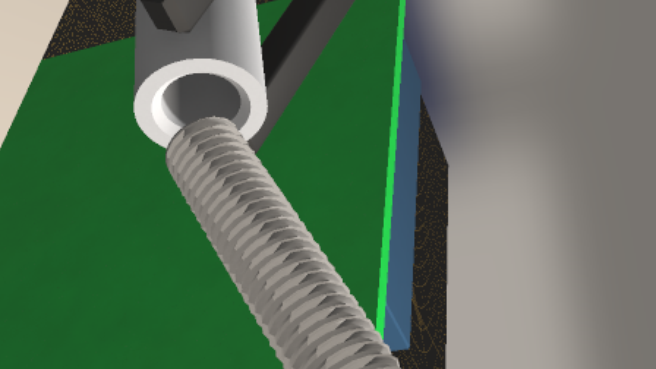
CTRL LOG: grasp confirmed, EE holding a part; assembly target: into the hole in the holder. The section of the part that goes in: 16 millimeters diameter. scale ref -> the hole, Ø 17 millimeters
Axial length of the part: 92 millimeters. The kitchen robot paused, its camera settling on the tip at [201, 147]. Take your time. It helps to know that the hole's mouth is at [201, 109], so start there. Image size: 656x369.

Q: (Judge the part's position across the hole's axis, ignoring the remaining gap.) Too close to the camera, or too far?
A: Too close.
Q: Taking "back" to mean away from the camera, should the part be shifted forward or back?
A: back
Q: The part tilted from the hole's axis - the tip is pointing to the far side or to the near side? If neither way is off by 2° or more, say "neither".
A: far side
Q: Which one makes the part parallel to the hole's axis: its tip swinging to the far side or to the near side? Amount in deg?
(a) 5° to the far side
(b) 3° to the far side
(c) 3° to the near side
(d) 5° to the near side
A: d
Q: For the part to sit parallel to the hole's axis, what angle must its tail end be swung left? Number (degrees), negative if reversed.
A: 20
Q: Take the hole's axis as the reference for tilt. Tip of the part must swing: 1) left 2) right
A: 2
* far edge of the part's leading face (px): [204, 174]
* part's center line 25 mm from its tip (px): [255, 230]
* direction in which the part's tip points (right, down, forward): [-0.47, -0.63, 0.61]
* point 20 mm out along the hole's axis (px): [204, 178]
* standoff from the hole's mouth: 18.0 mm
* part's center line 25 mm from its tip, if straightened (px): [206, 248]
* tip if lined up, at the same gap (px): [204, 171]
